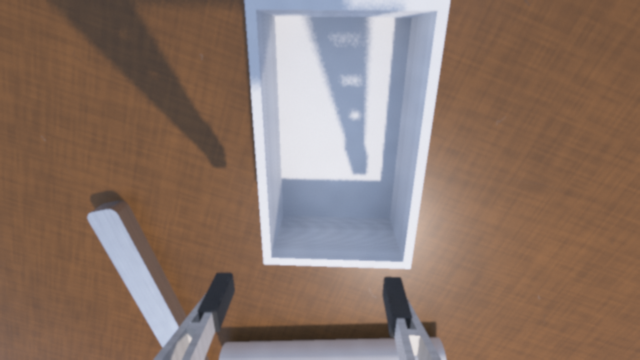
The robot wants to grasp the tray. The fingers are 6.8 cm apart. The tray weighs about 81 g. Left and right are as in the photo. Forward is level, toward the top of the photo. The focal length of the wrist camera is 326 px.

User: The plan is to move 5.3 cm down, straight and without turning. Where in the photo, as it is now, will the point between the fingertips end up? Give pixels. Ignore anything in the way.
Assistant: (314, 224)

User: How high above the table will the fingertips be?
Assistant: 0.9 cm

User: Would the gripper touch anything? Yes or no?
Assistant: Yes

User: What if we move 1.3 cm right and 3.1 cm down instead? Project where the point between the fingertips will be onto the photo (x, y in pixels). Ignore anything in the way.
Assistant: (336, 245)

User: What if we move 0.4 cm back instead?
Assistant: (308, 290)
